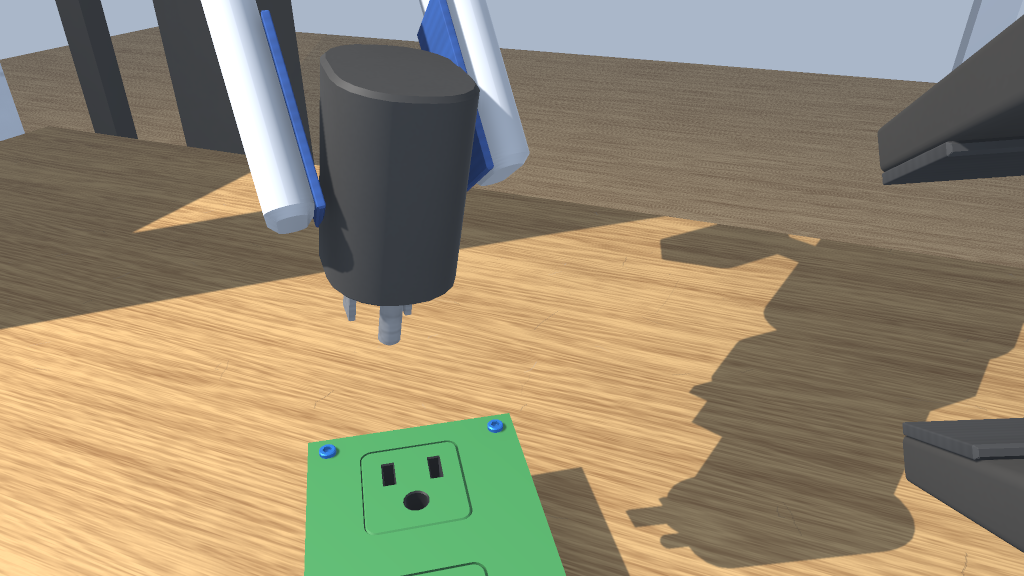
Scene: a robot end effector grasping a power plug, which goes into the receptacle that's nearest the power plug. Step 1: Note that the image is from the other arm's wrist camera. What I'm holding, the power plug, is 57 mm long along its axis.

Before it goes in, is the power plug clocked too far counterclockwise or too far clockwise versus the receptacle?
counterclockwise

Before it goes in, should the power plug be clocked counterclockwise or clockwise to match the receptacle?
clockwise

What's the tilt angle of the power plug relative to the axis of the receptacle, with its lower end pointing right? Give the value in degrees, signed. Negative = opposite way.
-8

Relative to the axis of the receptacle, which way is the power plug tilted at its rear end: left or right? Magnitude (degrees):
8° right

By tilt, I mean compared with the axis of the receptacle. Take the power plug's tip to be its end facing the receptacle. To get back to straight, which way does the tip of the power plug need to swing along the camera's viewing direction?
Toward the camera

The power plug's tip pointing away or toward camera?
away

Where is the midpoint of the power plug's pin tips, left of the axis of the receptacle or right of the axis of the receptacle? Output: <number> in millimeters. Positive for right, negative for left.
-4

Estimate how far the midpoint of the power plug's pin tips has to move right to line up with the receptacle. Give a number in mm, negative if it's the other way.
4

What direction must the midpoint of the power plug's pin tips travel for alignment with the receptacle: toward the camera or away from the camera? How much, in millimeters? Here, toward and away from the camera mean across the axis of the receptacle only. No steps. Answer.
4 mm away

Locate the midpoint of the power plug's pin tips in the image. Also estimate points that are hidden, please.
(382, 324)

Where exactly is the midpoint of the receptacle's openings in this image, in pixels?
(414, 484)

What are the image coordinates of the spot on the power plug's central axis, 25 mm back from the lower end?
(389, 225)

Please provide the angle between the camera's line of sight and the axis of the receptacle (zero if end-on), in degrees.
45

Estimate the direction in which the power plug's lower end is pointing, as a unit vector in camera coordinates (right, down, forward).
[-0.15, 0.84, 0.53]

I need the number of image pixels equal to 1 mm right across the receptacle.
3.8

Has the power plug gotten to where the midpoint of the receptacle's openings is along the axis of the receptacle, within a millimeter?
No

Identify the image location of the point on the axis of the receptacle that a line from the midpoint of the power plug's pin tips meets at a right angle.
(398, 312)
